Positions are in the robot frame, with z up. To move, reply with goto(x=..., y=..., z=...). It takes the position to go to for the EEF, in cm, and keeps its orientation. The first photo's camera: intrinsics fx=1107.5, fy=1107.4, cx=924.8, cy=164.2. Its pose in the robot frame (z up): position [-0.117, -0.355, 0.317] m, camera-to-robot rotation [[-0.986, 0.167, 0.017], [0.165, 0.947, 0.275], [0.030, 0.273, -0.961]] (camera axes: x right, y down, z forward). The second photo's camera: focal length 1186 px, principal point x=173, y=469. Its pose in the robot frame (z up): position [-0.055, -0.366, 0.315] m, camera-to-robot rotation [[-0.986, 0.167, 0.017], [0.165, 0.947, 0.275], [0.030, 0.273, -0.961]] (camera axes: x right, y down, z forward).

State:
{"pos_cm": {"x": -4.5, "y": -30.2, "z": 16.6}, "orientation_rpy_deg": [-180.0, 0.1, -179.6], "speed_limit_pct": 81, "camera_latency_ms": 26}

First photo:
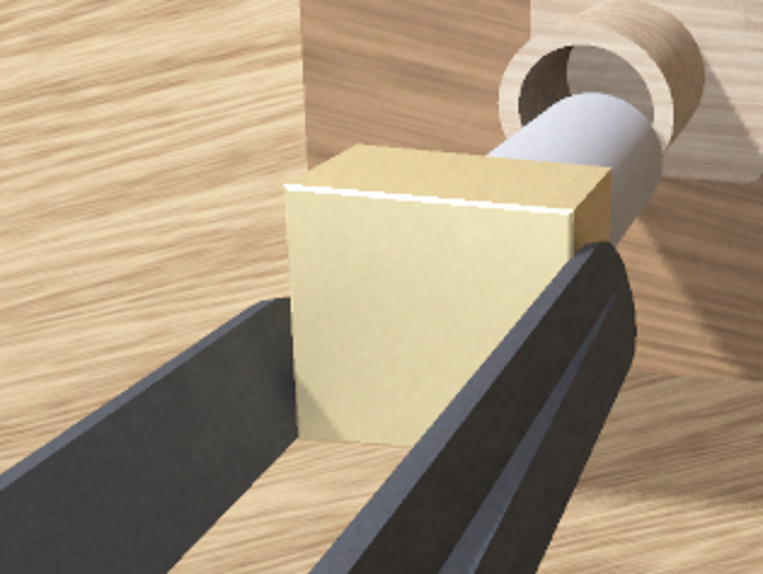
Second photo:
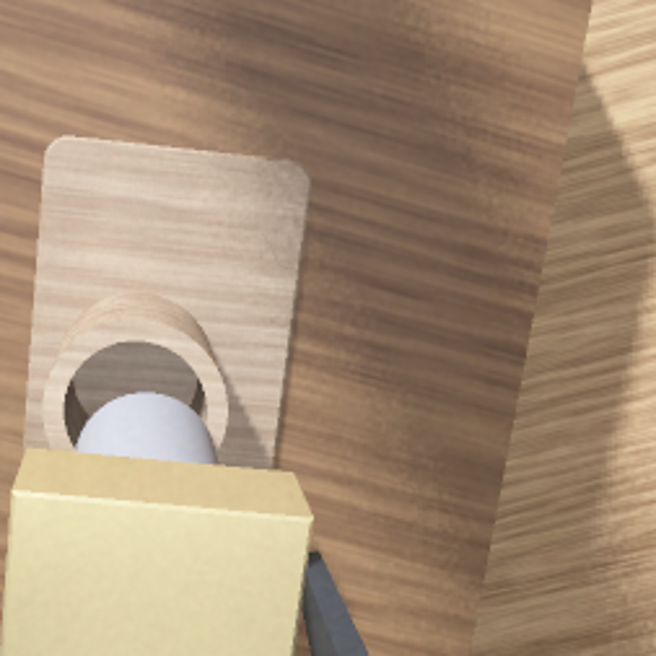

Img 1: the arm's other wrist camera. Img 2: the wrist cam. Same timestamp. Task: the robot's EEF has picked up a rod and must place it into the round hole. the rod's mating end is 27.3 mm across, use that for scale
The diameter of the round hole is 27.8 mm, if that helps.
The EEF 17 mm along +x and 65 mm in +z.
goto(x=-2.8, y=-30.2, z=23.1)

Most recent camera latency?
26 ms
